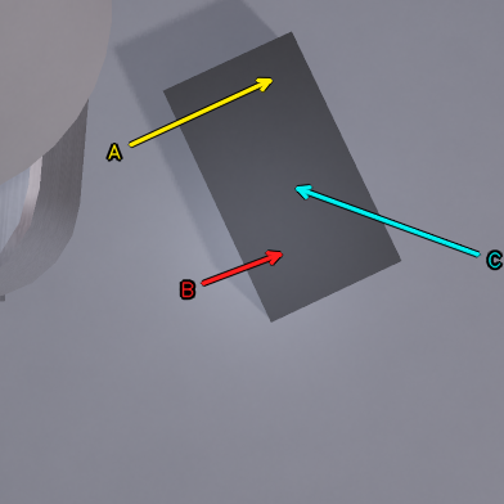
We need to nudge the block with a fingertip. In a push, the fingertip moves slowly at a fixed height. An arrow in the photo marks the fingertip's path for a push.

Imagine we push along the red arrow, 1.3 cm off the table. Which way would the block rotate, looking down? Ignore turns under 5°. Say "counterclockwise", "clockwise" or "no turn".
counterclockwise
